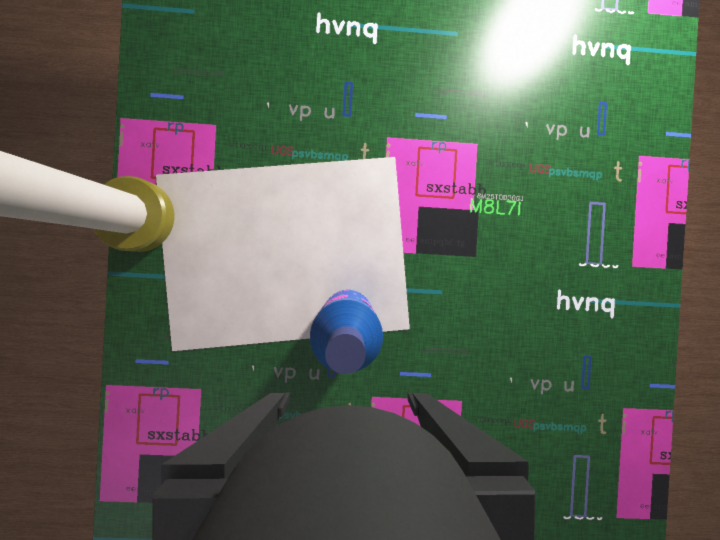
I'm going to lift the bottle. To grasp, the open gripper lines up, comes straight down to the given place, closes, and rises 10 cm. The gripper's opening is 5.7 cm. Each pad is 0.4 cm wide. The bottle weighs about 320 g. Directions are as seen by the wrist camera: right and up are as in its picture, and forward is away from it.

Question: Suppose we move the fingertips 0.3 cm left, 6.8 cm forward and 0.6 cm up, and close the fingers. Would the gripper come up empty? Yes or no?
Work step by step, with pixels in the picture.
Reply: Open fingertips: (308, 346) and (388, 346)
Their height above the table: 16.9 cm
Way in: clear.
The fingers overlap it by 0.7 cm from their tips.
Width at the pads: 2.7 cm
Once gripped, the pads press on it about 5° from head-on.
Weight: about 320 g
Center of mass: (347, 325), 0.4 cm horizontally from the middle of where it's gripped
The pads can hold that.
Answer: No
